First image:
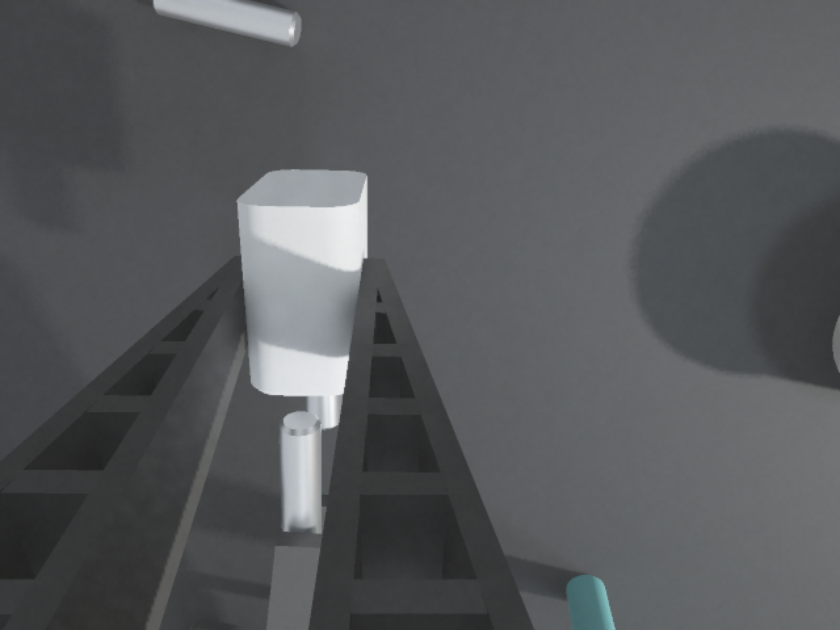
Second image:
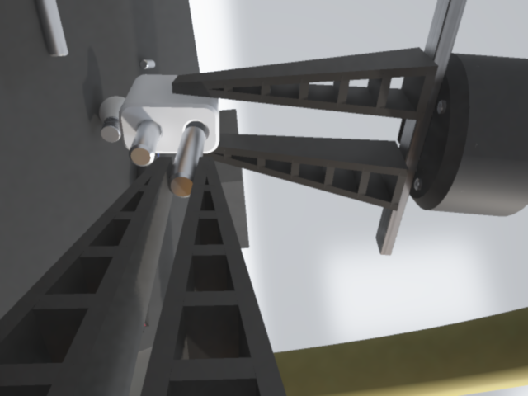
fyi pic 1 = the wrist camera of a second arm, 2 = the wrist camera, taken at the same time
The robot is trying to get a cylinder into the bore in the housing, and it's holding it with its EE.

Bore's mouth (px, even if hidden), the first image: (311, 376)
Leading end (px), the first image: (300, 420)
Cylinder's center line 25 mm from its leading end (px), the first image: (301, 515)
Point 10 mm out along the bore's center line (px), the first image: (313, 420)
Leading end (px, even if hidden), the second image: (194, 136)
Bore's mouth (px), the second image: (196, 132)
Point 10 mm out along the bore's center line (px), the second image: (194, 143)
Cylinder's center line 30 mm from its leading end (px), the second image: (185, 174)
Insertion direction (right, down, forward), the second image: [-0.09, -0.55, 0.83]
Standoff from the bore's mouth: 10 mm
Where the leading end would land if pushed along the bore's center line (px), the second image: (195, 125)
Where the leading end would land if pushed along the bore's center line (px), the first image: (298, 376)

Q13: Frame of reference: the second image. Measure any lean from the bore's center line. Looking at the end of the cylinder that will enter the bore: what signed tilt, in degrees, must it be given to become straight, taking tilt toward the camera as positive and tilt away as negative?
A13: 2°

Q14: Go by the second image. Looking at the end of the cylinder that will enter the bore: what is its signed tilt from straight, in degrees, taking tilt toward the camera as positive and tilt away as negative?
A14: -2°

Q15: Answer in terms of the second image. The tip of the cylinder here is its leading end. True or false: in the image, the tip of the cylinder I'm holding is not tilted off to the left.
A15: True

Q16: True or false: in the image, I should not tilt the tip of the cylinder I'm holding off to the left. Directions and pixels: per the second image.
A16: False

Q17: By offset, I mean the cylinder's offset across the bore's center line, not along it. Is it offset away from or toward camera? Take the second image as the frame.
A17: Toward

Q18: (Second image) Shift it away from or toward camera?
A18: Away
